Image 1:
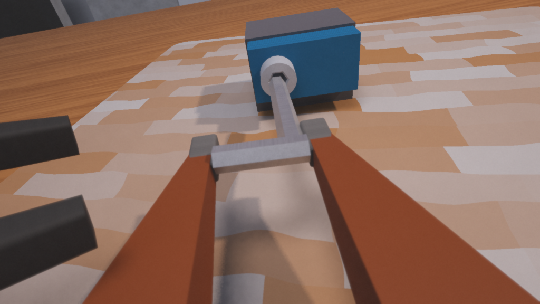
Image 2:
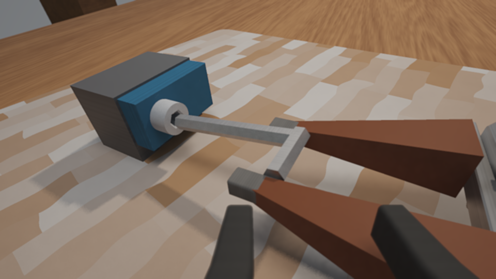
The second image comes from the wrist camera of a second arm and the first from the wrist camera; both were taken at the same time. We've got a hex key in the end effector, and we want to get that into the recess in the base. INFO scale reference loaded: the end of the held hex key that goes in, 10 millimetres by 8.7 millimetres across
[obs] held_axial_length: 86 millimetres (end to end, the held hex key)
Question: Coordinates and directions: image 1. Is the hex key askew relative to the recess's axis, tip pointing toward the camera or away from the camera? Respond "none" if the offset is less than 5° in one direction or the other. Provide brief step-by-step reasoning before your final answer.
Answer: If it were straight, the hex key would be seen about 24° from end-on
It's seen about 17° from end-on
Its tail end leans 24 - 17 = 7° toward the camera, so its tip points away from the camera
Answer: Away
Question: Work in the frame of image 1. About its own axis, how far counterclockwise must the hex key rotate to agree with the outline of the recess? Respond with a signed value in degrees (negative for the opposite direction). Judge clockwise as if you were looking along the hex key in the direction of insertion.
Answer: 1
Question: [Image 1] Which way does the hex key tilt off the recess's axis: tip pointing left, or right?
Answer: Left
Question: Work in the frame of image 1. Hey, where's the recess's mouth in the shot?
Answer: [278, 80]
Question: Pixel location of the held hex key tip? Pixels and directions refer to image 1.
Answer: [276, 83]
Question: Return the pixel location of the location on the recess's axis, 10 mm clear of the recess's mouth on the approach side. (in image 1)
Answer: [279, 87]
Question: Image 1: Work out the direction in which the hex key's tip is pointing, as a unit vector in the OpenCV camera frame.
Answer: [-0.04, -0.49, 0.87]
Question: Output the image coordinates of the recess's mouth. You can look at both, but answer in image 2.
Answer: [177, 119]
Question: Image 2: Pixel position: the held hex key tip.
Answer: [179, 121]
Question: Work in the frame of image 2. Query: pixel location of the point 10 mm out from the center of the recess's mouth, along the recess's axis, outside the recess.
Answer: [188, 122]
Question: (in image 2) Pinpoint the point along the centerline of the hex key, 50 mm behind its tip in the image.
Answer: [244, 131]
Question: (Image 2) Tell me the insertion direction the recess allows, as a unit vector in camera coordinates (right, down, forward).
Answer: [-0.86, -0.25, 0.44]
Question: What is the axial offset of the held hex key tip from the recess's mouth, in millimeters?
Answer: 3.1 mm
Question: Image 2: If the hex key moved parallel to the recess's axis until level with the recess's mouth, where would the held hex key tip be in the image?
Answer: [175, 120]
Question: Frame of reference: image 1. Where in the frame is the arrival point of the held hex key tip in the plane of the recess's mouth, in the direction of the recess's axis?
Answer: [276, 81]
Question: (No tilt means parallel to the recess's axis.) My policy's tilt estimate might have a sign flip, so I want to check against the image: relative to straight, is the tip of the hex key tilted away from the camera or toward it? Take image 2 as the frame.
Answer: The tip is tilted away from the camera.
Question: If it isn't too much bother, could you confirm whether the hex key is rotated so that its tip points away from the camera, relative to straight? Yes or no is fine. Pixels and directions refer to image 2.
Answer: Yes
